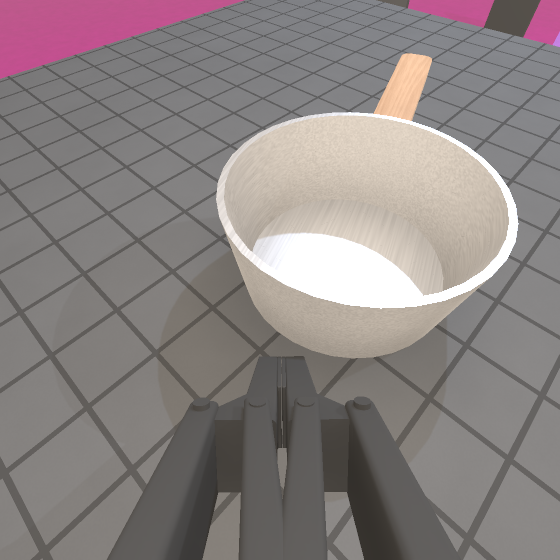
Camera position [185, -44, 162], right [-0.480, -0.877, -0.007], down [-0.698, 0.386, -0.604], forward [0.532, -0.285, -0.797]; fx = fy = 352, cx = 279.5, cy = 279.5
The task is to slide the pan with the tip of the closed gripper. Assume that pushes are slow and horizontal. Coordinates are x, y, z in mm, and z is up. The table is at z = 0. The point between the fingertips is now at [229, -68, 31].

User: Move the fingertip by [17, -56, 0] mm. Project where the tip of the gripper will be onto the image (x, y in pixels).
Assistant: [373, 293]

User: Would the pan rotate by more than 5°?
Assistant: Yes.

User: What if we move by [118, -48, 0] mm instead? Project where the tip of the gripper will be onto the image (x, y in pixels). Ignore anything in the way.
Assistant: [257, 177]

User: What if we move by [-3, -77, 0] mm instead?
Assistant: [437, 305]
